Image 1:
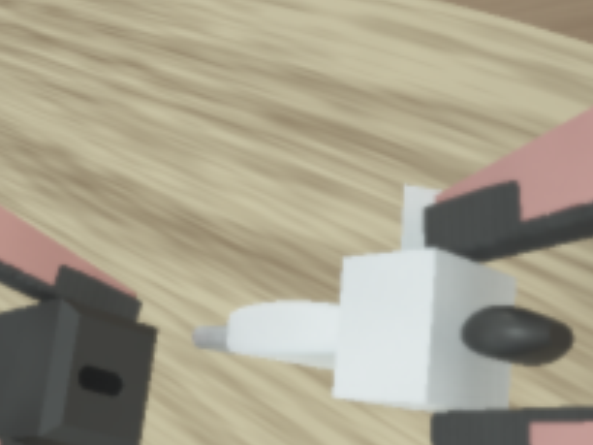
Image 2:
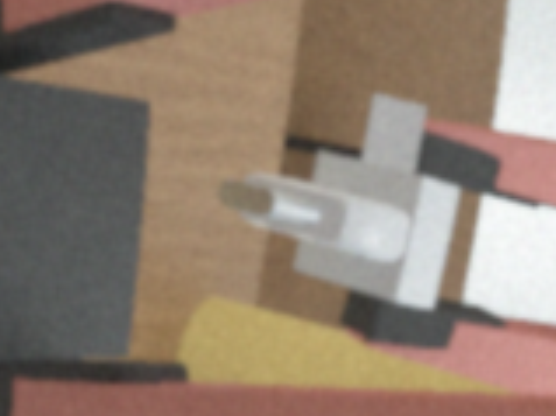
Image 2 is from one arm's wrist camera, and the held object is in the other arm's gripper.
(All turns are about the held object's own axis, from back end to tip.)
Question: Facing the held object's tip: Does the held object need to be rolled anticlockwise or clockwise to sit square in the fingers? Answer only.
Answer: clockwise
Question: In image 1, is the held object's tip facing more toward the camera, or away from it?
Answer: away
